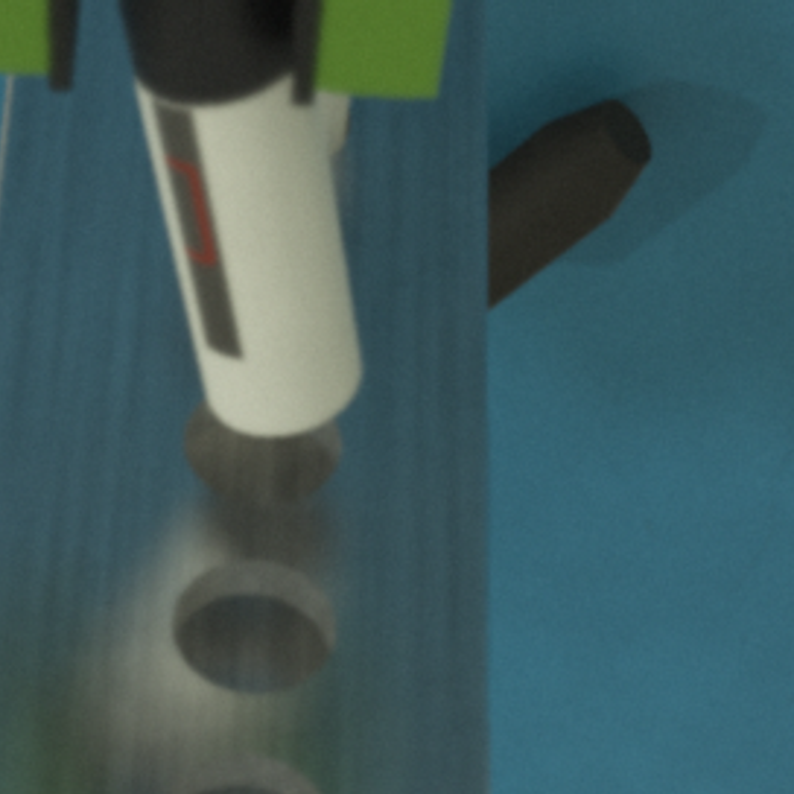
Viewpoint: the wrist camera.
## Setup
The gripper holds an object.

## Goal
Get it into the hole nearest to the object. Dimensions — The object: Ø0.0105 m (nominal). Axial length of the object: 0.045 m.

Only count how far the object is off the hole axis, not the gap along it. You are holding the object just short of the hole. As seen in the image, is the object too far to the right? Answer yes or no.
Yes

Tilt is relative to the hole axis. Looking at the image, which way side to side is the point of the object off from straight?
Right

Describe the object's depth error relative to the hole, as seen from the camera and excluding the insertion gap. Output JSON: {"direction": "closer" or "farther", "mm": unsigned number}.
{"direction": "closer", "mm": 1.1}

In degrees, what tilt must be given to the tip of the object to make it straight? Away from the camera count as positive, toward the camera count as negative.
+4°

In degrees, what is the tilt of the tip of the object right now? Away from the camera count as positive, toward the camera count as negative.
-4°

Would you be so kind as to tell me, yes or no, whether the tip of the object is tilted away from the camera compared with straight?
No
